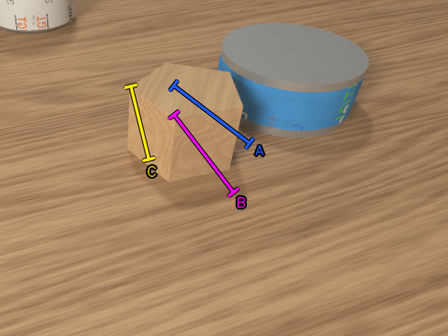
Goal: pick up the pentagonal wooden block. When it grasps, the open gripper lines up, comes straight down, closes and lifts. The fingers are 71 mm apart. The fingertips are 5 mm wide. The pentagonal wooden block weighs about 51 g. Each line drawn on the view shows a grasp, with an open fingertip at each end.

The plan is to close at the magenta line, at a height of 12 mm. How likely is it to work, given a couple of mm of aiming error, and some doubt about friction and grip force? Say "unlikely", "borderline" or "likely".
unlikely
